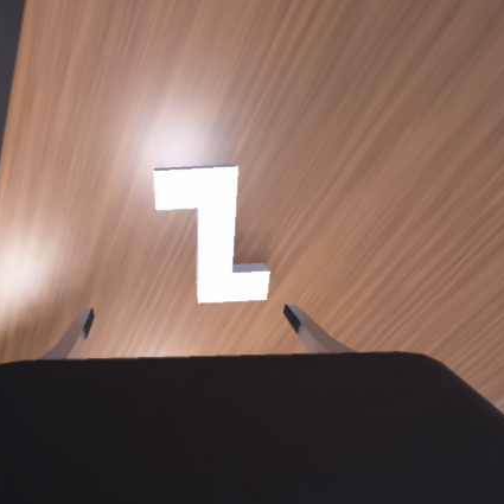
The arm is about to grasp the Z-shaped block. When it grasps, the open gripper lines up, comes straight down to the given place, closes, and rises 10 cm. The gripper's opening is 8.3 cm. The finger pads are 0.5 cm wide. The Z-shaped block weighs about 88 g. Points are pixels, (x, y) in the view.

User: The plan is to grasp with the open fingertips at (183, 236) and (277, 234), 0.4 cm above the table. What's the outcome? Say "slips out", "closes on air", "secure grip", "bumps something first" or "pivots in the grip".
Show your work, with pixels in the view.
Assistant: Way in: clear.
The fingers overlap it by 1.3 cm from their tips.
Width at the pads: 2.9 cm
Once gripped, the pads press on it head-on.
Weight: about 88 g
Center of mass: (214, 238), 0.2 cm horizontally from the middle of where it's gripped
The pads can hold that.
Answer: secure grip
